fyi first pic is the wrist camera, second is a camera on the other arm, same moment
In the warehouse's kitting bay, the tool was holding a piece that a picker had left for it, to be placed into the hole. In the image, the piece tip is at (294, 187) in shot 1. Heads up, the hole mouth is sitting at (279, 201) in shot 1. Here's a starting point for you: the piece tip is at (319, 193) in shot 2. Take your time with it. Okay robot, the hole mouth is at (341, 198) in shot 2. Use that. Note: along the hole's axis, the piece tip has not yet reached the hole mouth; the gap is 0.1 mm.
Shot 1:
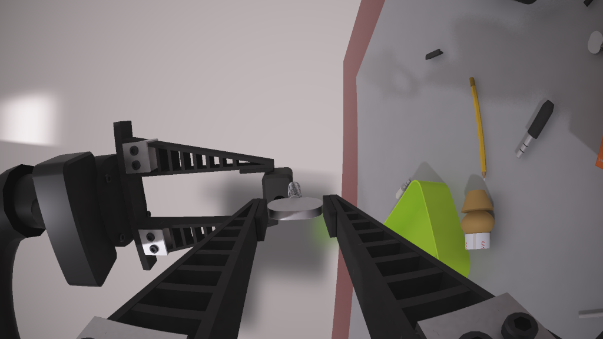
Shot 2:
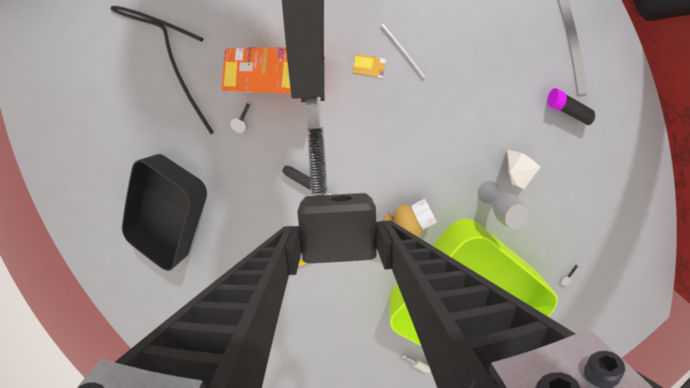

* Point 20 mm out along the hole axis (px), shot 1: (278, 216)
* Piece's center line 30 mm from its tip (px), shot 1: (295, 208)
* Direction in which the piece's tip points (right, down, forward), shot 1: [-0.04, -0.21, 0.98]
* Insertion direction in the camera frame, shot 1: [-0.04, -0.21, 0.98]
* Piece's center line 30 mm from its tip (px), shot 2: (314, 105)
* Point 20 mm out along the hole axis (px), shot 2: (338, 136)
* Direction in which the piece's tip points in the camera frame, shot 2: [0.05, 0.96, 0.26]
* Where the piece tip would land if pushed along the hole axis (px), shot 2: (319, 193)
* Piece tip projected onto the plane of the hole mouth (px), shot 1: (294, 187)

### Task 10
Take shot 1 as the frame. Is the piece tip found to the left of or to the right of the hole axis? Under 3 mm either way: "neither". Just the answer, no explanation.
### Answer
Right

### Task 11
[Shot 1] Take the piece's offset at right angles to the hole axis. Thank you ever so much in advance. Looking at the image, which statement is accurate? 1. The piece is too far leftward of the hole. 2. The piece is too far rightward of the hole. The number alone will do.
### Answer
2

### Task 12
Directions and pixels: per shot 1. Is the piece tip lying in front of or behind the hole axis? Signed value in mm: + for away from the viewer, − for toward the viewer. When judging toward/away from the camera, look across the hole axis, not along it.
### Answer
-8

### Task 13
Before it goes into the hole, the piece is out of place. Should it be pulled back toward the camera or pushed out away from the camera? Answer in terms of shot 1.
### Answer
Pushed out

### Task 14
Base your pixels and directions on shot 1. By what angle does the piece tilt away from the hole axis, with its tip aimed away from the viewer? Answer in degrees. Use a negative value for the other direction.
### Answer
0

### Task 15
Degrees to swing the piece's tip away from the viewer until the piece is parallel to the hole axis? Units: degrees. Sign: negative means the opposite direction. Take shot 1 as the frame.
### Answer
0
